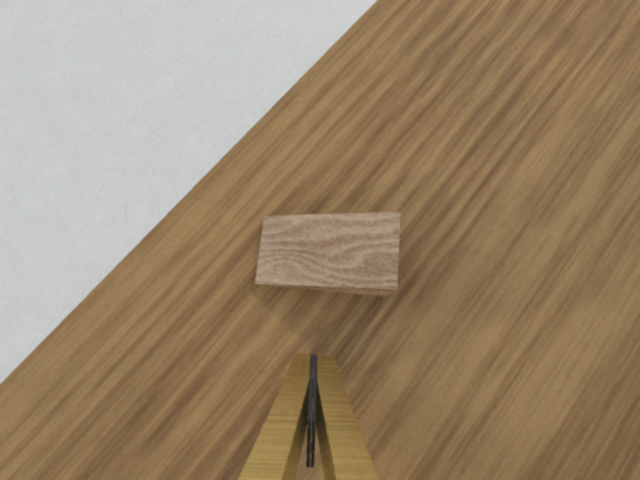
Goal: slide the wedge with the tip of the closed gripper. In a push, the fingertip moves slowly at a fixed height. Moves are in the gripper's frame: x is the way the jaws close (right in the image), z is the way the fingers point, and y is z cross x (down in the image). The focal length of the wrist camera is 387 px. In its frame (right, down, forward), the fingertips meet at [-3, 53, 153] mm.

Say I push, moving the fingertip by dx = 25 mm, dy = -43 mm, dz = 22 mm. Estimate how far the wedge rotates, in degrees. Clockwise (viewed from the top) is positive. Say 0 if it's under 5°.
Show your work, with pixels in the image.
The push goes from [313, 373] to [376, 256].
In the image, it goes mostly up.
The center of mass is at [341, 253].
The push's line passes right of the center of mass.
Pushing up, right of the center of mass, turns it counterclockwise.
Answer: -31

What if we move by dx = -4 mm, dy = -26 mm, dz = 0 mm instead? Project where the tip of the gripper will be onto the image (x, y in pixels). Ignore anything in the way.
[305, 312]

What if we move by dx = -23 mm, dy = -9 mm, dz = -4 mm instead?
[253, 355]

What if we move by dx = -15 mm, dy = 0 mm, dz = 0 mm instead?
[275, 372]

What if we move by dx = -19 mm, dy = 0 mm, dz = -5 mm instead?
[263, 378]
